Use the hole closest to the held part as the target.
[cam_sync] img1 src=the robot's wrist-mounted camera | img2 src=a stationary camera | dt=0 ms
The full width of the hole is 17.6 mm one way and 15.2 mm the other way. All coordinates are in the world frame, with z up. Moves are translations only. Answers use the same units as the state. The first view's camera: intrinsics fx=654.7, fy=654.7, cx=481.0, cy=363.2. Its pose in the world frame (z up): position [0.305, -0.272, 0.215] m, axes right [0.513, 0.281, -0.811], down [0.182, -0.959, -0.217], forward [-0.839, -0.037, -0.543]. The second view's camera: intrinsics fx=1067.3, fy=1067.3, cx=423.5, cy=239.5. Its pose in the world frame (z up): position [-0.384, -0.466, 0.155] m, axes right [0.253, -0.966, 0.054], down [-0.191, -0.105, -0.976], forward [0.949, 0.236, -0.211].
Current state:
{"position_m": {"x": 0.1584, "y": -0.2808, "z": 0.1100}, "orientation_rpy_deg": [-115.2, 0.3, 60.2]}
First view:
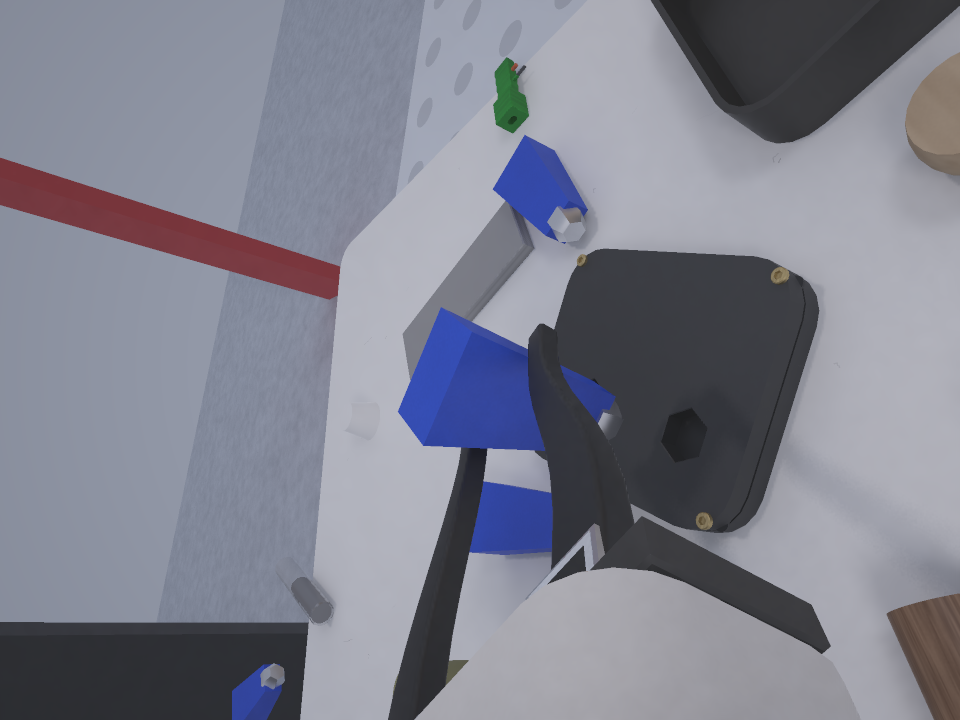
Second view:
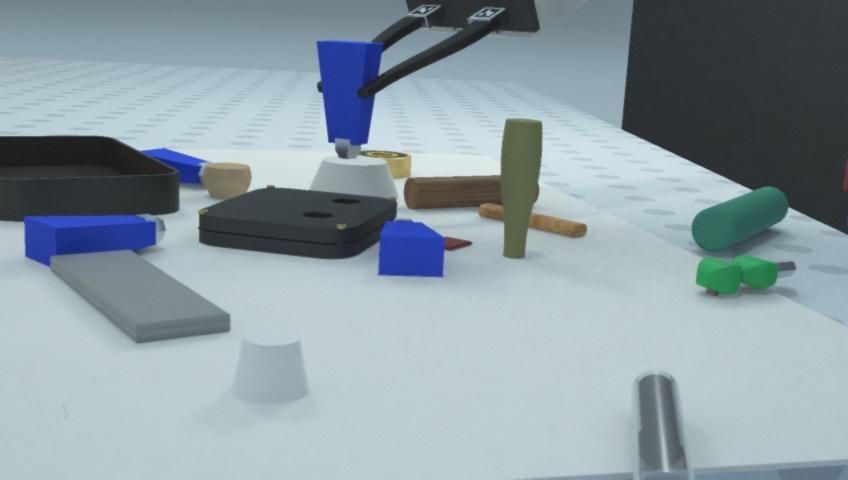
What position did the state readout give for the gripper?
{"x": 0.1584, "y": -0.2808, "z": 0.1100}

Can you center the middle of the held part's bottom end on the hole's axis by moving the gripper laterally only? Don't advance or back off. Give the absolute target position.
{"x": 0.1648, "y": -0.2792, "z": 0.1100}

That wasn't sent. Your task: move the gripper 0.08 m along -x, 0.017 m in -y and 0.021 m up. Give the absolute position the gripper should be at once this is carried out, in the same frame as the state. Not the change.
{"x": 0.0784, "y": -0.2978, "z": 0.1310}
